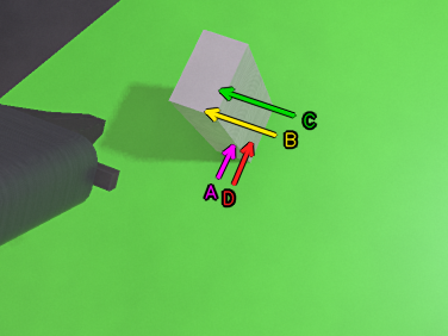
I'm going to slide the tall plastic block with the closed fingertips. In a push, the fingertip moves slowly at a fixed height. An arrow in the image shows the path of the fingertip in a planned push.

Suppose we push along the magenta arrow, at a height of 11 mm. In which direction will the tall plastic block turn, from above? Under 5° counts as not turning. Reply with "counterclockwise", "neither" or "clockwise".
neither
